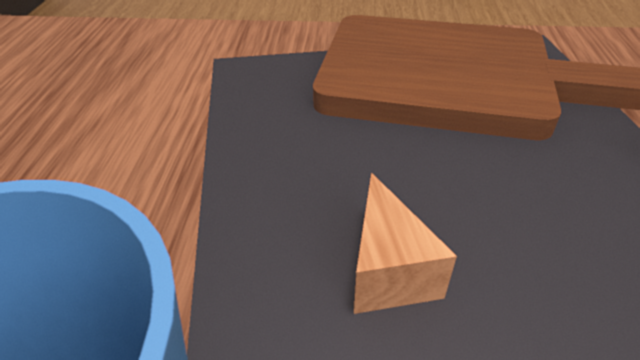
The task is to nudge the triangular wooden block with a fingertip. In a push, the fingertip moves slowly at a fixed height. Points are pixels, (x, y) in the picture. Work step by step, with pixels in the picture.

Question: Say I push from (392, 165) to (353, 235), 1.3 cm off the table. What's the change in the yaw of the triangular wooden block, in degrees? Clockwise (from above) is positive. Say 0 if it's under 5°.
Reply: Center of mass: (390, 252)
Looking along the push, its line passes 1.7 cm right of the center of mass.
Pushing on the right turns it counterclockwise.
Answer: -54
